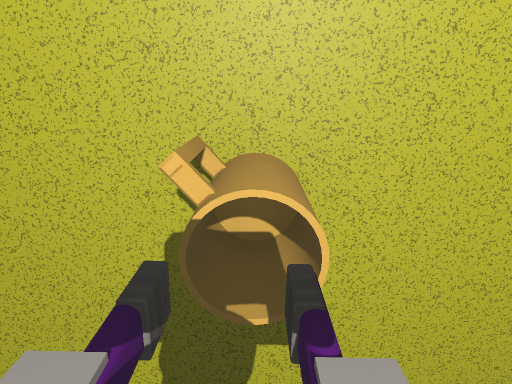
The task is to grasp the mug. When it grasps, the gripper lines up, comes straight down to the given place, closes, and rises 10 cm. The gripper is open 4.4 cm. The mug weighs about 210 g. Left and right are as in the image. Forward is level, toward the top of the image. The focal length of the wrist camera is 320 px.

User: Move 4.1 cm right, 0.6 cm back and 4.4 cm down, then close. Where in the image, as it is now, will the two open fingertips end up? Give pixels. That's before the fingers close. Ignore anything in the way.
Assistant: (272, 248) and (357, 250)

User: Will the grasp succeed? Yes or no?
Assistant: Yes

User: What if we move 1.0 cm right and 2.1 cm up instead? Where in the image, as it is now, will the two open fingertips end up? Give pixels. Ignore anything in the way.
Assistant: (183, 325) and (322, 328)

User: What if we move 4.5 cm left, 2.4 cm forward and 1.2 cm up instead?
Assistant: (13, 242) and (150, 245)

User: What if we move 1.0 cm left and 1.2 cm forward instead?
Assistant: (140, 258) and (259, 260)
